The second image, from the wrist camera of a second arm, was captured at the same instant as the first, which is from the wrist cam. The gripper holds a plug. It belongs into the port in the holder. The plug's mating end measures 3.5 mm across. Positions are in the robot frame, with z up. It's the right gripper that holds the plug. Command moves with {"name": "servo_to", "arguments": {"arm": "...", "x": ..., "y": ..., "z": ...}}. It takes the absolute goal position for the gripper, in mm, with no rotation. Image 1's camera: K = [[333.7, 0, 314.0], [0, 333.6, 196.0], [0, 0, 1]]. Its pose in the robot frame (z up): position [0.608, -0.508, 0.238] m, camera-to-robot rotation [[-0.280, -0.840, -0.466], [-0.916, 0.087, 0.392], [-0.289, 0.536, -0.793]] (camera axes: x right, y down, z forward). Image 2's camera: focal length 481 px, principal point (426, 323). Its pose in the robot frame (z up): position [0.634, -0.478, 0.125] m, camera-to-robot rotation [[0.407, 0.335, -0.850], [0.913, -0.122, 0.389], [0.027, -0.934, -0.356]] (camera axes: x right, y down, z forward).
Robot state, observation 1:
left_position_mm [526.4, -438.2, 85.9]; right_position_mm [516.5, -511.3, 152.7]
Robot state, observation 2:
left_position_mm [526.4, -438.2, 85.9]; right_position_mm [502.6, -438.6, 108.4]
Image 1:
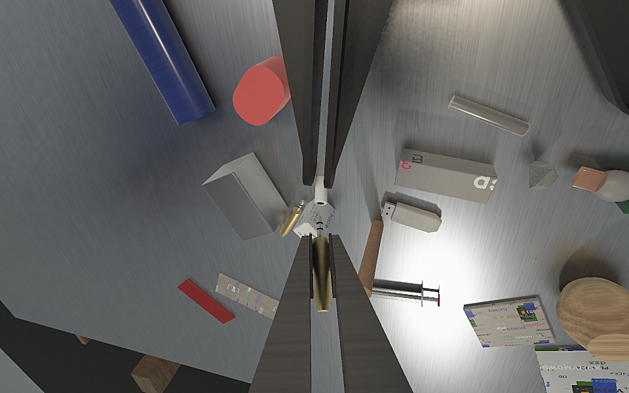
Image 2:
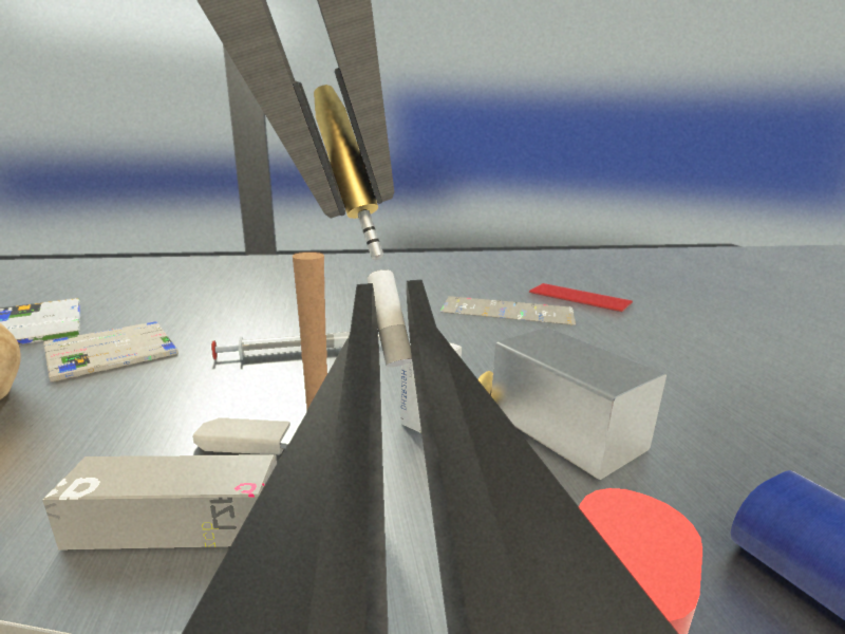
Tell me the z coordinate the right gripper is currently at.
108.4

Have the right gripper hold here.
{"name": "servo_to", "arguments": {"arm": "right", "x": 502.6, "y": -438.6, "z": 108.4}}

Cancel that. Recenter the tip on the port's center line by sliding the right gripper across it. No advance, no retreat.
{"name": "servo_to", "arguments": {"arm": "right", "x": 505.1, "y": -440.4, "z": 110.4}}
